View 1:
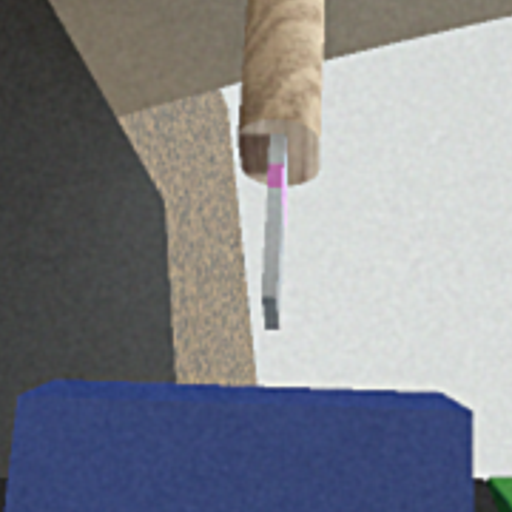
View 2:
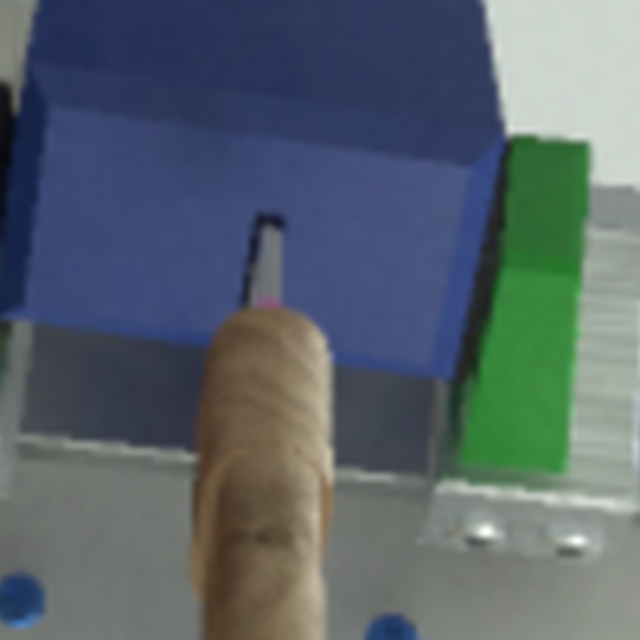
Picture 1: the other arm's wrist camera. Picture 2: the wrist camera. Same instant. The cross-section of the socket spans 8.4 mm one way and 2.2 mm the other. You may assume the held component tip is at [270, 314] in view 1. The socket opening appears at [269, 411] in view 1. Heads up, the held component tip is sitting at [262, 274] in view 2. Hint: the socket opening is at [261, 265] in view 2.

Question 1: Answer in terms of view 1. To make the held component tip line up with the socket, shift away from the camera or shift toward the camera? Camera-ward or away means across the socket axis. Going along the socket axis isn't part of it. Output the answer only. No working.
Toward
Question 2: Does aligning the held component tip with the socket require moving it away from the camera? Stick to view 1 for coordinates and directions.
No
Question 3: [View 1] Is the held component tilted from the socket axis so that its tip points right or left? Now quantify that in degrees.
0 degrees
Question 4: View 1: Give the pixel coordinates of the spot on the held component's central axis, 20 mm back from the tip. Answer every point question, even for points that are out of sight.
[280, 124]
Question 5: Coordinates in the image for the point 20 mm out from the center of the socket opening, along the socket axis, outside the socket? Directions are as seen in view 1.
[280, 197]
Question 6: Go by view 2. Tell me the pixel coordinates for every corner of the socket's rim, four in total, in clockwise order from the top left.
[255, 212], [285, 216], [268, 318], [238, 314]
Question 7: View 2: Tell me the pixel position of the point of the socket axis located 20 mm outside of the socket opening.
[259, 399]
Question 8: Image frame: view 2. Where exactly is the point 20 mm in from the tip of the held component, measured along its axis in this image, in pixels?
[261, 418]
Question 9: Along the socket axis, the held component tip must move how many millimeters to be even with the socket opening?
10.7 mm
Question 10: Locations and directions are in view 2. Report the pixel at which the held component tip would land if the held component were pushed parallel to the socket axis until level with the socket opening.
[263, 208]
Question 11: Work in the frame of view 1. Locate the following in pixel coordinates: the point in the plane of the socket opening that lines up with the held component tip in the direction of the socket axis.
[264, 427]
